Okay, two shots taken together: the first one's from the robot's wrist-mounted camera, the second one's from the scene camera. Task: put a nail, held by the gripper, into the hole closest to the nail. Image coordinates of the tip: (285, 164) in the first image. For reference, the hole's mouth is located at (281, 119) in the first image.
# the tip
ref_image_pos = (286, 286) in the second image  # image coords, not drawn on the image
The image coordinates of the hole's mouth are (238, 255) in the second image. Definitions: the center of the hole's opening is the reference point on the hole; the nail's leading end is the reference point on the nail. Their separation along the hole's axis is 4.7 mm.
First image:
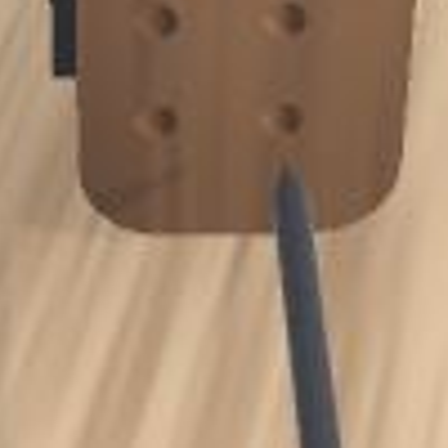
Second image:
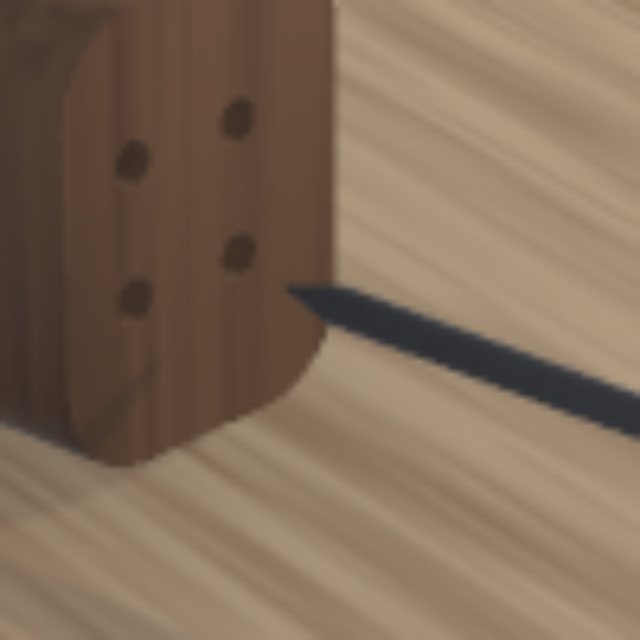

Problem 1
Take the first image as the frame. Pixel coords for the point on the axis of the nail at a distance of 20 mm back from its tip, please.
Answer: (306, 330)

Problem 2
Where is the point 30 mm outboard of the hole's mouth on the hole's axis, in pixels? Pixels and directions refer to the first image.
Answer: (312, 369)

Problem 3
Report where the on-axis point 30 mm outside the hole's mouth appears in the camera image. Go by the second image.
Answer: (552, 371)

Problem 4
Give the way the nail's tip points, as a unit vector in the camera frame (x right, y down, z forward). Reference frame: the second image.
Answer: [-0.83, -0.28, 0.48]

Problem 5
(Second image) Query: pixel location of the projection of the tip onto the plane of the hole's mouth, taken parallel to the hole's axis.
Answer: (238, 268)

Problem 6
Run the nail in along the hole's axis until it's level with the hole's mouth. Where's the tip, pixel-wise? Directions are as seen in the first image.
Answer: (281, 129)

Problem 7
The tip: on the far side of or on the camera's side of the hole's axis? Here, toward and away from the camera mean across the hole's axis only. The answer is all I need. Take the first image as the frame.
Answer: far side

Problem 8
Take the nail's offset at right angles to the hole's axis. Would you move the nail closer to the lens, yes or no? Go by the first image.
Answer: Yes

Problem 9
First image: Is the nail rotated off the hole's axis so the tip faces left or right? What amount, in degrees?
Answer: 0.0 degrees

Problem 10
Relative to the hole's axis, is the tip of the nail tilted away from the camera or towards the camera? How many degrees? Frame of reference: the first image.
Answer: 0.0 degrees

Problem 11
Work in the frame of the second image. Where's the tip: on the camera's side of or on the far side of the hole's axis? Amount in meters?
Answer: 0.0006 m to the far side
